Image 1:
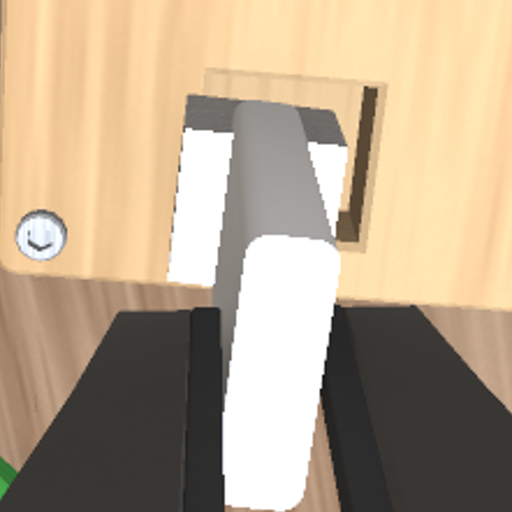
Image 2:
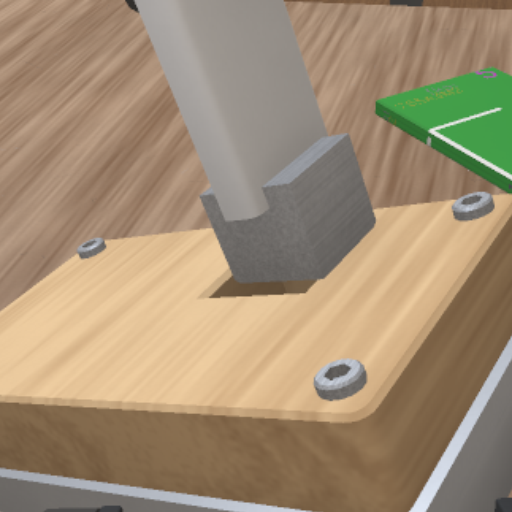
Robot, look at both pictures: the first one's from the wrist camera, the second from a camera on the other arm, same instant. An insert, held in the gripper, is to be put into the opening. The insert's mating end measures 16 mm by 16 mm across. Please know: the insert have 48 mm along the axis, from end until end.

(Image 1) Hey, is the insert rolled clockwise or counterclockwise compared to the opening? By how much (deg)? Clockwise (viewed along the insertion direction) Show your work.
Across its tip, its midline runs from [182, 162] to [318, 177]
Matched to the opening, that would run from [182, 164] to [319, 175]
So it's rolled about 2° clockwise
Final answer: clockwise, 2°

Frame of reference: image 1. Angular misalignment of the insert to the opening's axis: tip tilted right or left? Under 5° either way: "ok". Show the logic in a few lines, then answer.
Tip at [251, 169]
30 mm back along its center line: [263, 278]
If it were straight, that would be at [262, 278]
The difference has a component of 1.6 px right
At about 11.54 px/mm, that's 1.6 / 11.54 = 0.1 mm
Its rear end leans asin(0.1 / 30) = 0° that way
Final answer: ok

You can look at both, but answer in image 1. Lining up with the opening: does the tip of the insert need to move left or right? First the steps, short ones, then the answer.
Tip at [251, 169], opening at [287, 162]
Gap along the axis ≈ 0.2 mm
Pushed straight in, it lands at [251, 169]
Its miss has a component of 37.1 px left
Scale that way ≈ 9.01 px/mm
Offset = 37.1 / 9.01 = 4.1 mm
Final answer: right

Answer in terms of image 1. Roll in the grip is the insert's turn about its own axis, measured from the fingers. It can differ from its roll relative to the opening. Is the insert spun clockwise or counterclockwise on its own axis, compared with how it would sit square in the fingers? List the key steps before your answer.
Across its tip, its midline runs from [182, 162] to [318, 177]
Square in the fingers, that would run from [182, 171] to [319, 168]
So it's rolled about 8° clockwise
Final answer: clockwise
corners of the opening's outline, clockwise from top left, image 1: [212, 75], [379, 89], [359, 245], [198, 233]
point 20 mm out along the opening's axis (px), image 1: [300, 227]
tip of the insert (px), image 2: [307, 254]
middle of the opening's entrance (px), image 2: [282, 261]
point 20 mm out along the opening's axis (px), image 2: [233, 134]
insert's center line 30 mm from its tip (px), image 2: [232, 52]
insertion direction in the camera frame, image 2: [0.34, 0.81, 0.49]
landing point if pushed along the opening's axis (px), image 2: [307, 256]

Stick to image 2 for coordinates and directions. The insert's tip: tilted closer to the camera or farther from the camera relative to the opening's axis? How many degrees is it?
0°
